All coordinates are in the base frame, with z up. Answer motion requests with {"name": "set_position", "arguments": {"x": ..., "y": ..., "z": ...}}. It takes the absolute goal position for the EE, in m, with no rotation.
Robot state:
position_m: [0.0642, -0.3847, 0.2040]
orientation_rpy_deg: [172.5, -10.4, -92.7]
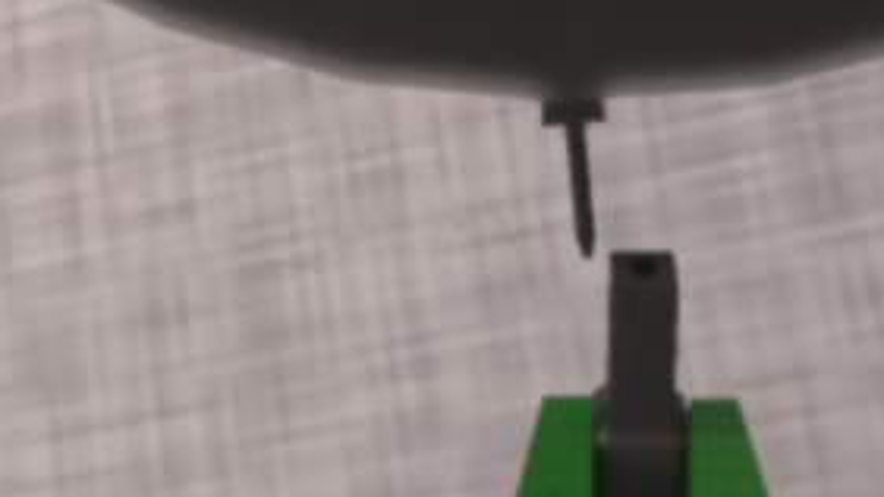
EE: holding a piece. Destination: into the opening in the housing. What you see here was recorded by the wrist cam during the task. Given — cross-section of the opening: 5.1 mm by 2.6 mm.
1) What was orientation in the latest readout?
[172.5, -10.4, -92.7]
